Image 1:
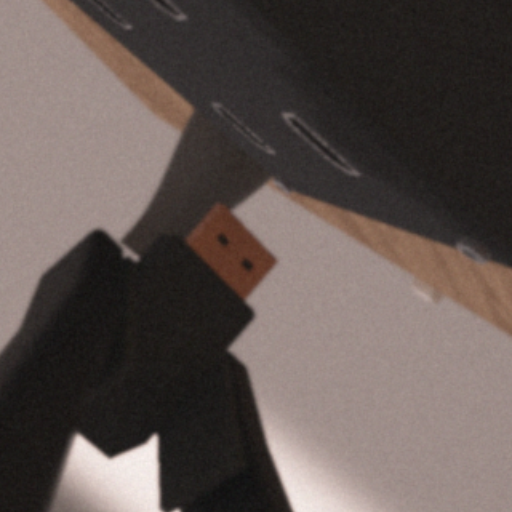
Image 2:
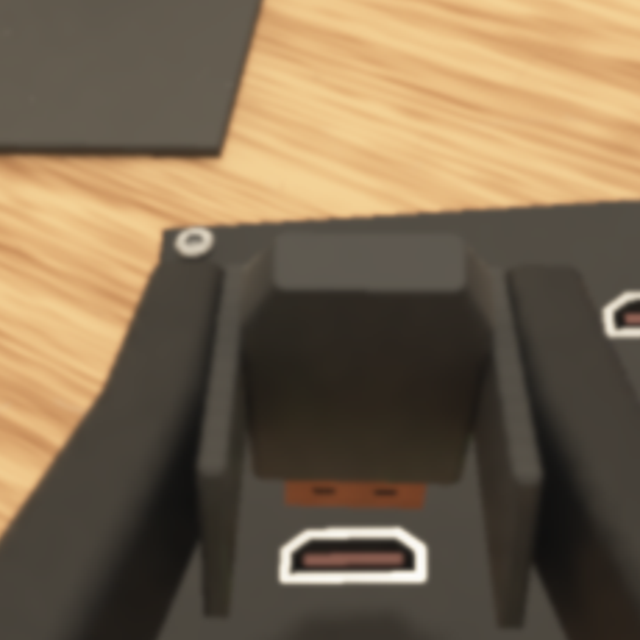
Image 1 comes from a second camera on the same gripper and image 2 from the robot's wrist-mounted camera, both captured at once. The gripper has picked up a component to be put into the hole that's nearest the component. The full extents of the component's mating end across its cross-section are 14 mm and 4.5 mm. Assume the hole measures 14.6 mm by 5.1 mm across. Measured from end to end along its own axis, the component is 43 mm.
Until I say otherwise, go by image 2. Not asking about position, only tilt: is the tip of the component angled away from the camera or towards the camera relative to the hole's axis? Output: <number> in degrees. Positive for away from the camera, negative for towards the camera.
11
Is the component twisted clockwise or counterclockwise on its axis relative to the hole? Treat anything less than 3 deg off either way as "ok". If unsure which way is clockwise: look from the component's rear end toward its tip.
ok
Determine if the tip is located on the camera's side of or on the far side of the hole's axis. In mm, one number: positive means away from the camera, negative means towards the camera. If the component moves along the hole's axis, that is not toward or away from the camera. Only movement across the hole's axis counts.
-3.5
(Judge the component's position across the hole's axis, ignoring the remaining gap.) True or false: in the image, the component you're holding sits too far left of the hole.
False
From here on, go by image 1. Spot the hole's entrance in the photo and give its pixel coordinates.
(318, 143)
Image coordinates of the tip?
(245, 231)
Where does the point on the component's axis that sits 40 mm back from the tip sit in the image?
(88, 415)
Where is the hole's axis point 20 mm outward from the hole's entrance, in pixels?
(240, 240)
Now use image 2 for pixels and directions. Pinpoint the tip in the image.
(353, 488)
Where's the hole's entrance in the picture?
(352, 555)
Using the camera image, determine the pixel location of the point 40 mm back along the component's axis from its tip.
(367, 284)
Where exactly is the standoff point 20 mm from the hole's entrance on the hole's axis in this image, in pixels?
(336, 455)
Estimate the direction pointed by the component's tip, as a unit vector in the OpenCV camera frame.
[0.09, 0.47, 0.88]
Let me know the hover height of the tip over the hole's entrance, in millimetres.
18.5 mm
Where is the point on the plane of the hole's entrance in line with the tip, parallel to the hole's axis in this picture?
(367, 579)
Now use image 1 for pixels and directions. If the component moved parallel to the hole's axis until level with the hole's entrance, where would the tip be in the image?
(320, 139)
